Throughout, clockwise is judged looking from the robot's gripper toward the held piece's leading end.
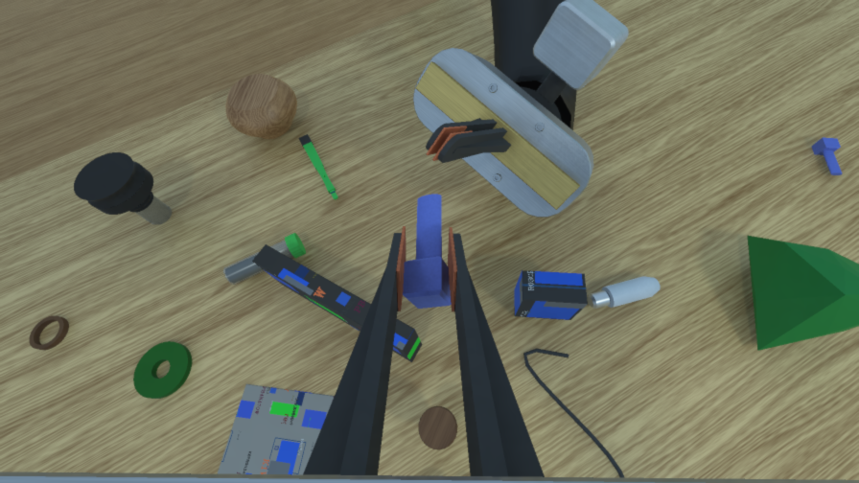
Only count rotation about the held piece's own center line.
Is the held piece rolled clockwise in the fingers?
no
